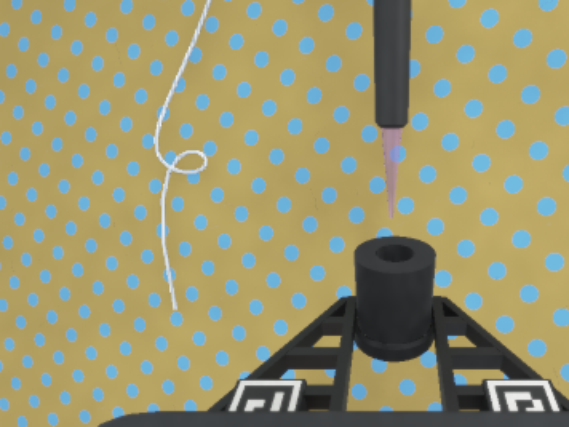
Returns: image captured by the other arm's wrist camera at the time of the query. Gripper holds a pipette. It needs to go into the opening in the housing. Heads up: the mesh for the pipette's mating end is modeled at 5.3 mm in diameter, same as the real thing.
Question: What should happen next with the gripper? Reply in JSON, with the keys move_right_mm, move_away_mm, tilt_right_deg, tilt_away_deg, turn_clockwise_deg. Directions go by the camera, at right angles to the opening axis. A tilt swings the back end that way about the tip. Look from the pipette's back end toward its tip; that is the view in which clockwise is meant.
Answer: {"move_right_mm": 1.2, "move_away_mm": -1.7, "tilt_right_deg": 0, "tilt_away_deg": 0, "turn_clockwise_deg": 0}
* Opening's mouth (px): [395, 252]
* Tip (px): [391, 217]
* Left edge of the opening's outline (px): [375, 252]
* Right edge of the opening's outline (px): [414, 253]
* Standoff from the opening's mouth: 10 mm
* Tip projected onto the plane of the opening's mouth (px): [390, 250]
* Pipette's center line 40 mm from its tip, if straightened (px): [392, 49]
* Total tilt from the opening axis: 0.2°
